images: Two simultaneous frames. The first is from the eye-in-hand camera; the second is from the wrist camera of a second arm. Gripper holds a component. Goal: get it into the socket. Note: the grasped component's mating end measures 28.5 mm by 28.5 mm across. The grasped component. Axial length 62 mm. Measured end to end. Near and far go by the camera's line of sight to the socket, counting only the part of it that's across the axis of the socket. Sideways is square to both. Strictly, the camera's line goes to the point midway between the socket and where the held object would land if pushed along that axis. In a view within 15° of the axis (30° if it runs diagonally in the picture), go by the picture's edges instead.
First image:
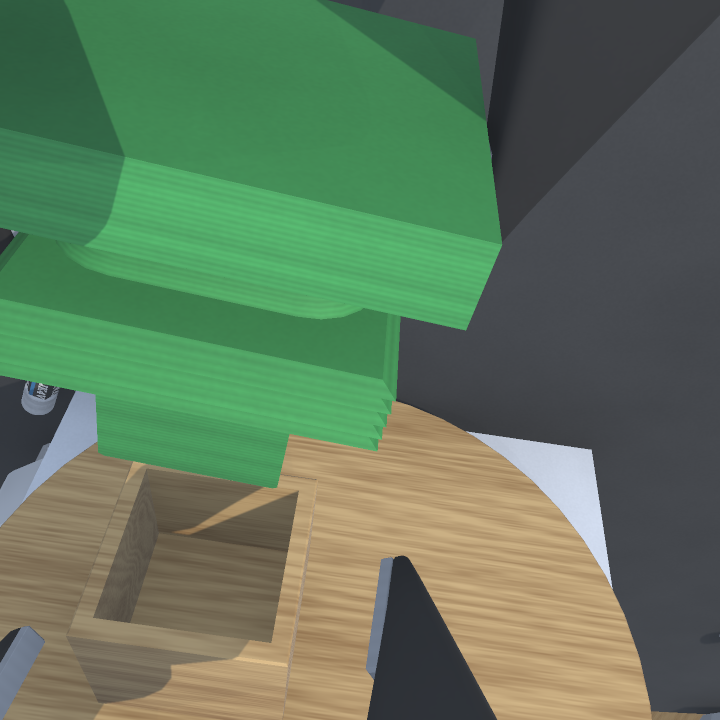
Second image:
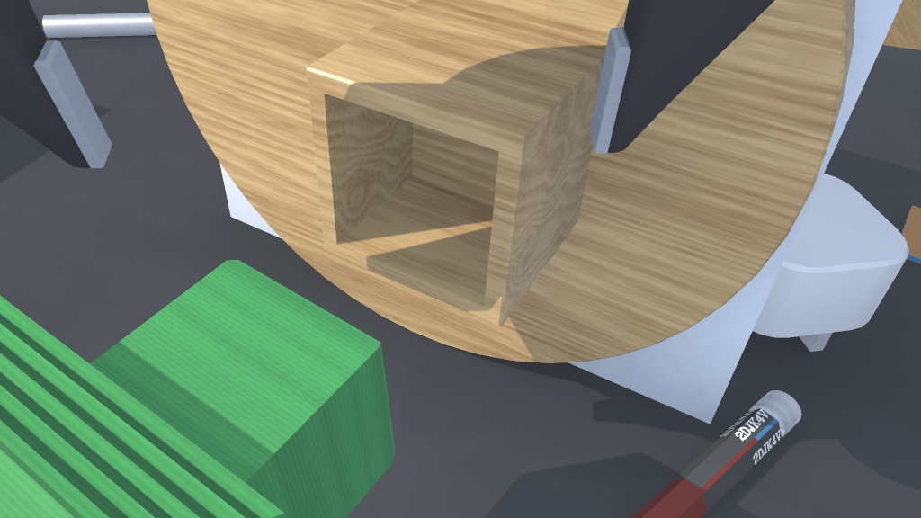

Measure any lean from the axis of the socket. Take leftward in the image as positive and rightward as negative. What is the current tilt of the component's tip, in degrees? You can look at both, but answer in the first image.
7°
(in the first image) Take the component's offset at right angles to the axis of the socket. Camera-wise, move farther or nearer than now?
Nearer
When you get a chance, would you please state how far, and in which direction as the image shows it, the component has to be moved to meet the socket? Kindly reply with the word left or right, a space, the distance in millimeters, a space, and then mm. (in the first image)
left 3 mm
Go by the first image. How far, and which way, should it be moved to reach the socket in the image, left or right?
3 mm left
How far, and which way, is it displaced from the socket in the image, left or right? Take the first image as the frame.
3 mm right
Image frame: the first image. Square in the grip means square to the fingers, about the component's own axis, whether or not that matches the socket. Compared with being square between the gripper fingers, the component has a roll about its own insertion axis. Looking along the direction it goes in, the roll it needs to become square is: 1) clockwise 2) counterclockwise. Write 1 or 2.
2
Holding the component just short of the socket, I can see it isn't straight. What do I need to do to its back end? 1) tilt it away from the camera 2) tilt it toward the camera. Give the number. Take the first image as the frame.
2
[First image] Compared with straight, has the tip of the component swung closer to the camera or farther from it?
closer
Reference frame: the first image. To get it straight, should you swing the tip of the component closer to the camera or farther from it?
farther
